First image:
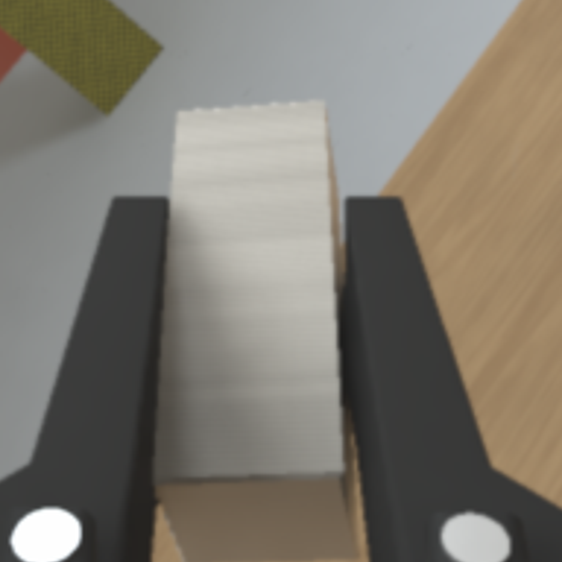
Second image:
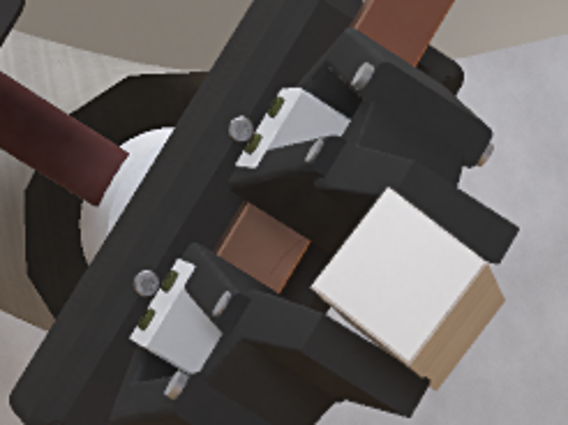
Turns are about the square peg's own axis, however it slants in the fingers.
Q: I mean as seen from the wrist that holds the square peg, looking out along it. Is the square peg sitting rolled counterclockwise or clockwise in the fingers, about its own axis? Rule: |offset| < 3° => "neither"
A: Counterclockwise
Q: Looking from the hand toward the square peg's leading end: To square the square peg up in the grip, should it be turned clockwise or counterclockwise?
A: Clockwise
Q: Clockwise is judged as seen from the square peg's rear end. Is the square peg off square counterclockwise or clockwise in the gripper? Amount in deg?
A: 7° counterclockwise
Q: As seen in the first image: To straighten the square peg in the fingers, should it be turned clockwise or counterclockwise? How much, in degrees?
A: 7° clockwise
